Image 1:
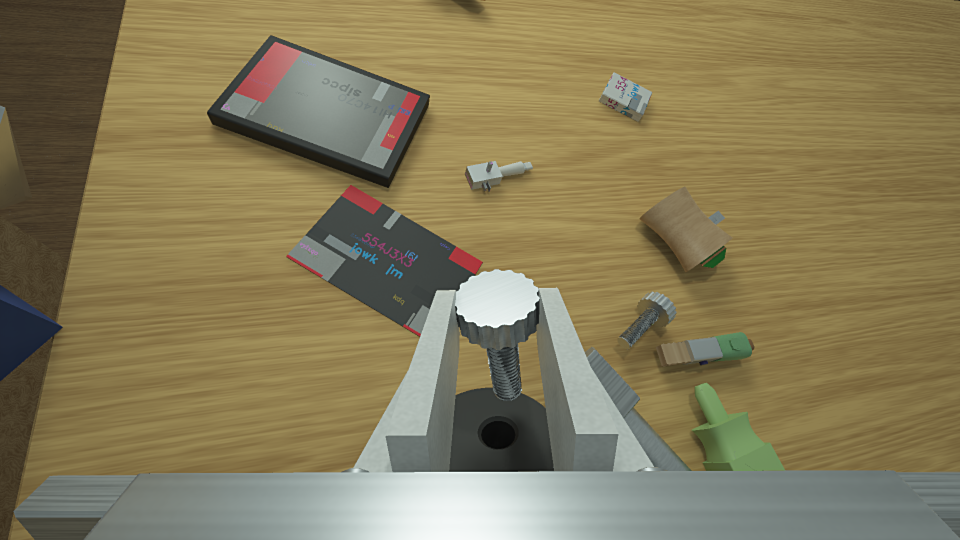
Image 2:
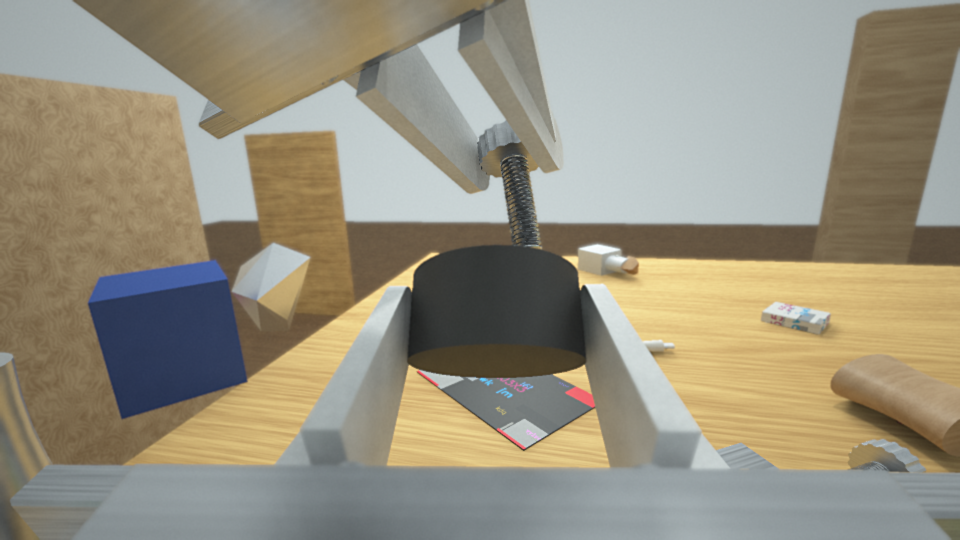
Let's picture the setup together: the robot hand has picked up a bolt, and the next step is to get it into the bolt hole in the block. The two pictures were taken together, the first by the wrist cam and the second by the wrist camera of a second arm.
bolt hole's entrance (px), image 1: (498, 432)
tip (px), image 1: (507, 389)
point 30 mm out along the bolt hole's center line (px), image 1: (493, 346)
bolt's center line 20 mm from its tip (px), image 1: (501, 339)
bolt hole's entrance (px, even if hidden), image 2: (509, 282)
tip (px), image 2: (527, 251)
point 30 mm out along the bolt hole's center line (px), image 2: (507, 180)
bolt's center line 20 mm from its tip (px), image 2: (517, 183)
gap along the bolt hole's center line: 10.2 mm
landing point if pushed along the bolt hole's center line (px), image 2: (529, 287)
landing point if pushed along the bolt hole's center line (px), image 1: (508, 415)
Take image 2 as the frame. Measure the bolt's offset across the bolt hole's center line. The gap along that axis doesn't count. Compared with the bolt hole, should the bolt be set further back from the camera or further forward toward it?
Further forward
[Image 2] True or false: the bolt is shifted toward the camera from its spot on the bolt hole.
False
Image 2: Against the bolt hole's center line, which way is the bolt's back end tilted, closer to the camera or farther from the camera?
closer
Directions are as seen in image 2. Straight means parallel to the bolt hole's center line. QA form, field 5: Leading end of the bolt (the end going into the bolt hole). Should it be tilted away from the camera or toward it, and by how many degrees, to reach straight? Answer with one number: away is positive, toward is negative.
-6.8°
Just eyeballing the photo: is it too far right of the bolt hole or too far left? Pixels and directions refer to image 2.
It's too far right.
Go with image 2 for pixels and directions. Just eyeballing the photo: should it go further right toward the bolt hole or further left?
It should go further left.
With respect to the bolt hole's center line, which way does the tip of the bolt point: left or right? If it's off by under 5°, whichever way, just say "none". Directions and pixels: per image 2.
right
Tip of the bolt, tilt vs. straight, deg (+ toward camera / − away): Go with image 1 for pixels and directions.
-8.6°
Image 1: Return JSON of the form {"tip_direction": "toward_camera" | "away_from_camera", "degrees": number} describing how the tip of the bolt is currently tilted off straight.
{"tip_direction": "away_from_camera", "degrees": 8.6}
